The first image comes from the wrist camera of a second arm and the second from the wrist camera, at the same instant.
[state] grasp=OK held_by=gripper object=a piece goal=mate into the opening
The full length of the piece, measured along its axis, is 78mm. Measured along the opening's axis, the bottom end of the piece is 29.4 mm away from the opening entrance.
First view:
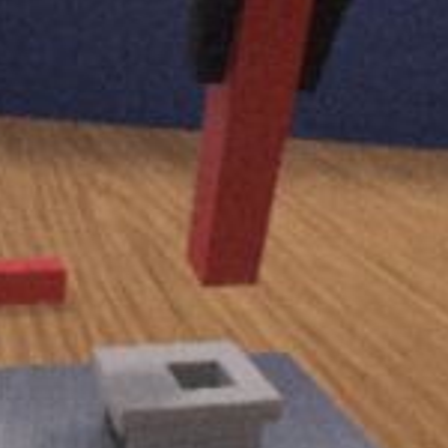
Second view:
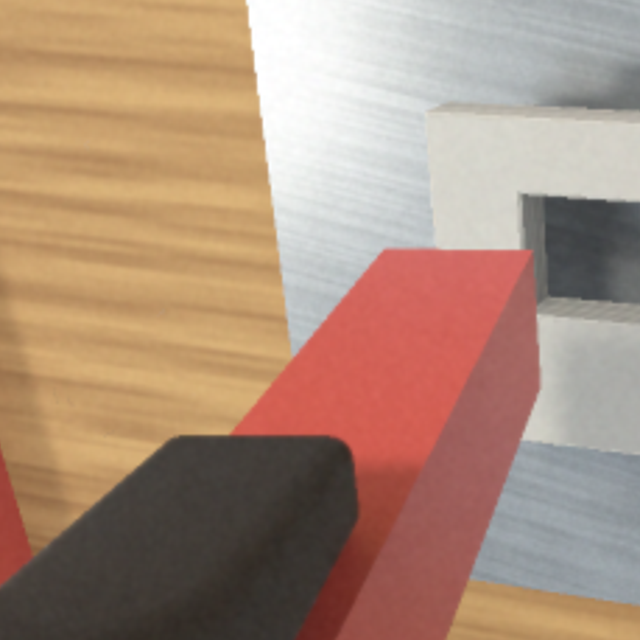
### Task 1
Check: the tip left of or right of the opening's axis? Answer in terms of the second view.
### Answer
Left

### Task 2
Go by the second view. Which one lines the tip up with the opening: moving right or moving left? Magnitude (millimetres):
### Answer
2 mm right

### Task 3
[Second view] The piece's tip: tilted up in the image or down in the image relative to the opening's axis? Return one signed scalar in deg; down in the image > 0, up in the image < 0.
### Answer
-2.6

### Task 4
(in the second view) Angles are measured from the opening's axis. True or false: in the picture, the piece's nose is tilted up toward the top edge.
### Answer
True

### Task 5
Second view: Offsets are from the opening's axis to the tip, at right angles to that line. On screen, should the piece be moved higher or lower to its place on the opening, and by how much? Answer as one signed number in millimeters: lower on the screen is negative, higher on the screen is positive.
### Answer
-3 mm

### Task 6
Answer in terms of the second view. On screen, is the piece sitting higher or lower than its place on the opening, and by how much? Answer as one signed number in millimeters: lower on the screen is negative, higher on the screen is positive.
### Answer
+3 mm

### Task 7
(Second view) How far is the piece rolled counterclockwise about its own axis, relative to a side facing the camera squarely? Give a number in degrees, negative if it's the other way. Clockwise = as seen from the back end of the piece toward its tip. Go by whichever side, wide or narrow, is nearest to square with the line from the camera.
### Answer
31.4

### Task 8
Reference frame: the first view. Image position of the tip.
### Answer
(220, 271)

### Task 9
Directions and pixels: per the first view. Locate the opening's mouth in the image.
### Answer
(201, 374)

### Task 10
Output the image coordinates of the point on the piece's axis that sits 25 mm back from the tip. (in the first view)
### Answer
(234, 185)

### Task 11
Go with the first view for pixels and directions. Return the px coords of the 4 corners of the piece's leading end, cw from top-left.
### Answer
(185, 257), (237, 255), (256, 285), (202, 288)

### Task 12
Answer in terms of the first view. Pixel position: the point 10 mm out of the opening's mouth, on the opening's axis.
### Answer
(205, 341)

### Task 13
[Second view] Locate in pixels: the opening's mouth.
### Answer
(582, 260)

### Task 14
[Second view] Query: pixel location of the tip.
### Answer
(464, 317)

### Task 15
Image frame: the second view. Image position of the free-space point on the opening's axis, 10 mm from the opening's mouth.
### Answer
(553, 286)

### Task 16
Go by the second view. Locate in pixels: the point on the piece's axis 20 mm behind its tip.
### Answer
(414, 407)

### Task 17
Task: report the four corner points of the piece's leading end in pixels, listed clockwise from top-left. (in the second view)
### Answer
(384, 247), (533, 249), (541, 384), (400, 382)

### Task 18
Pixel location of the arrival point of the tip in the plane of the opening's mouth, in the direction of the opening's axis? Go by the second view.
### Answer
(566, 237)

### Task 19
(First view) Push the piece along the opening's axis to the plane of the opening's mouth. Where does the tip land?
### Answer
(208, 370)
